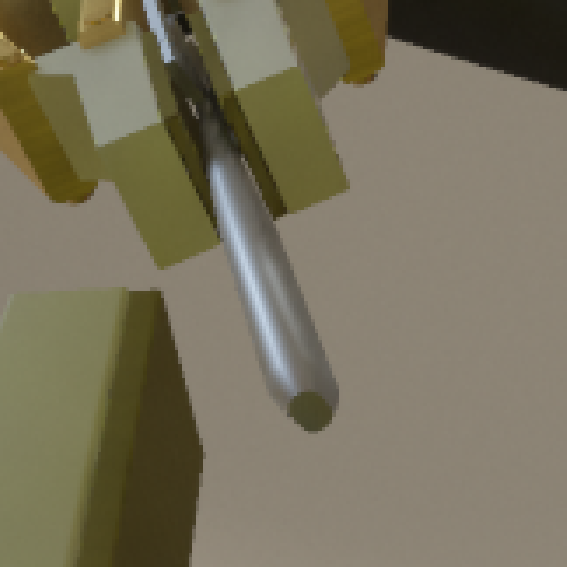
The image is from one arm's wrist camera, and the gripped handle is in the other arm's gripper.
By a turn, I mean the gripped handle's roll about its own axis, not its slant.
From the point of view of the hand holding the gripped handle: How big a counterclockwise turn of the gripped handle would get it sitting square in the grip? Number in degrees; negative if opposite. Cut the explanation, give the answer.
+14
